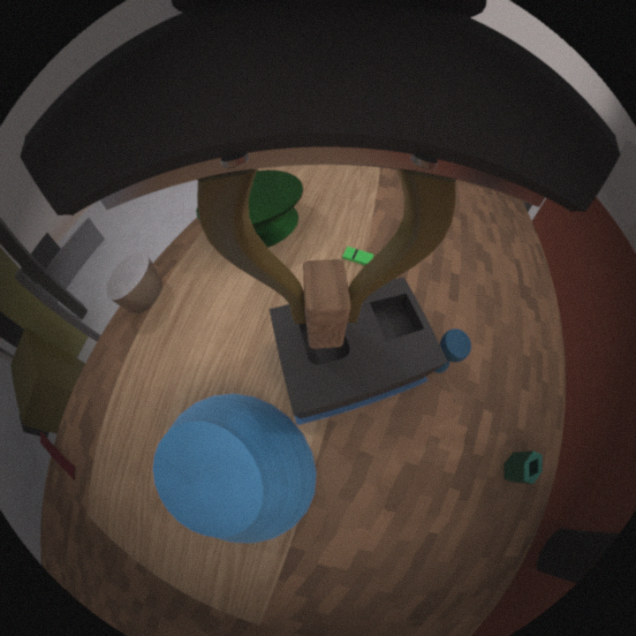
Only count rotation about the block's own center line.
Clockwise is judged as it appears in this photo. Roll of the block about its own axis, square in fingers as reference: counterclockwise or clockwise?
Counterclockwise
